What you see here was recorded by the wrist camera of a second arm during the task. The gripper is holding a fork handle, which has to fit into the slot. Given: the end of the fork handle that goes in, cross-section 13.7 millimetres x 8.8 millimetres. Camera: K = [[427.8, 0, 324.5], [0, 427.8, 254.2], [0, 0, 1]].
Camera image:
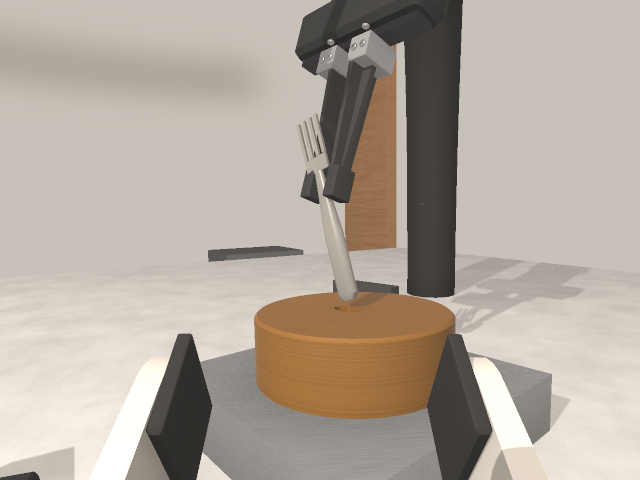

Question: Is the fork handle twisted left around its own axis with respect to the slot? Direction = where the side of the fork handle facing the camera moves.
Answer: No
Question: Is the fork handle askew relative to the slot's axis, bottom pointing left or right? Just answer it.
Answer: Right
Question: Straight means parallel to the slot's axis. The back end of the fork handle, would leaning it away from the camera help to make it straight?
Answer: No
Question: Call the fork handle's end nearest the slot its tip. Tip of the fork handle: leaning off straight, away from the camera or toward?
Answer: Toward
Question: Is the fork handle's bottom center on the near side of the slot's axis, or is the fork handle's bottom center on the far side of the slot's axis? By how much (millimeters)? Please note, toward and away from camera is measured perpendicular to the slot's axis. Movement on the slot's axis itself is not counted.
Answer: Hard to tell from this view: probably between 7.0 mm to the near side and 5.0 mm to the far side. A closer look or another angle would help.
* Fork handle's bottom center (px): (349, 300)
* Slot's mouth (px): (347, 308)
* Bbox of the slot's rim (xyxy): [334, 305, 361, 312]
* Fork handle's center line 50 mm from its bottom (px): (331, 225)
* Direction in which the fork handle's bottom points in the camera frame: [0.23, 0.96, -0.14]
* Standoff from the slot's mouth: 5.3 mm
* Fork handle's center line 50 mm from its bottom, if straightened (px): (348, 222)
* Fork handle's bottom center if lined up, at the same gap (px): (347, 300)
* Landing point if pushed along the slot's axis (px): (349, 308)
